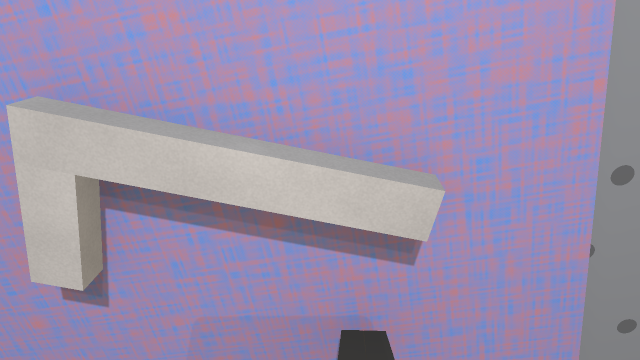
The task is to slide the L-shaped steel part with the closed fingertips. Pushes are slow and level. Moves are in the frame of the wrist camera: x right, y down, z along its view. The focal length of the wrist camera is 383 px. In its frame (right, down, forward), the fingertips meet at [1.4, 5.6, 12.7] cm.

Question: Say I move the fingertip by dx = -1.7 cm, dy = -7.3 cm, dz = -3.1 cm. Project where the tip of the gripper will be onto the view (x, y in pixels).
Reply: [306, 112]

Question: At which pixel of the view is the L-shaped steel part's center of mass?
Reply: [186, 183]

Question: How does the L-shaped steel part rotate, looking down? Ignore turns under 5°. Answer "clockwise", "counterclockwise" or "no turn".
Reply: counterclockwise
